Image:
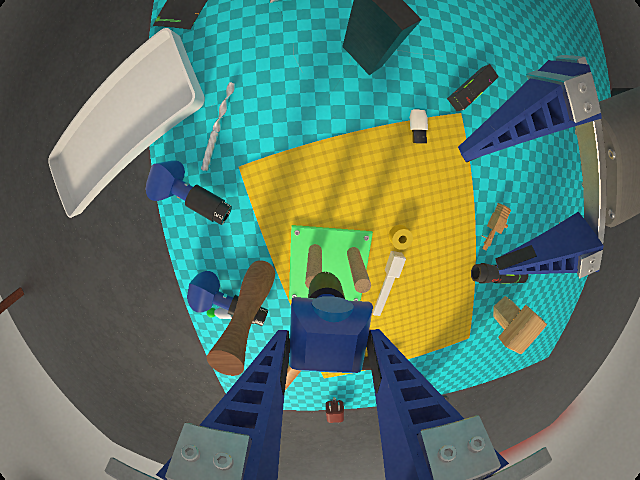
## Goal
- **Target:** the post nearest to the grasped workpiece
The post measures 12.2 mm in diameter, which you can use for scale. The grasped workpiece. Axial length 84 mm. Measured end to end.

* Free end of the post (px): [313, 283]
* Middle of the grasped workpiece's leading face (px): [325, 284]
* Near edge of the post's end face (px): [313, 275]
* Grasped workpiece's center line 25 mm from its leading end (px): [326, 297]
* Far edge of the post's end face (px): [313, 290]
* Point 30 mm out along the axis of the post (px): [312, 308]
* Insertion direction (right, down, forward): [0.00, -0.36, 0.93]
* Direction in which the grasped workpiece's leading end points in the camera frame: [0.00, -0.14, 0.99]
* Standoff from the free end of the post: 0.2 cm
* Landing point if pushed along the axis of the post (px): [325, 283]

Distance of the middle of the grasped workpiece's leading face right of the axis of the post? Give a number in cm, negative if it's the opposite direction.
+0.8

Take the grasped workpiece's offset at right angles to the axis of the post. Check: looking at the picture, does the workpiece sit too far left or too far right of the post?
Too far right

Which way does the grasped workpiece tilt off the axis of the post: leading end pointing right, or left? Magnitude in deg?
0 deg

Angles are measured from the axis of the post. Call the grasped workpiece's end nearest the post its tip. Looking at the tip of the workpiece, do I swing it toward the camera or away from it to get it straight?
Toward

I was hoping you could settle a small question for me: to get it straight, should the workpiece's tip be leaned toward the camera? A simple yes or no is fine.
Yes
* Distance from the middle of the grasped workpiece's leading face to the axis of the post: 0.8 cm
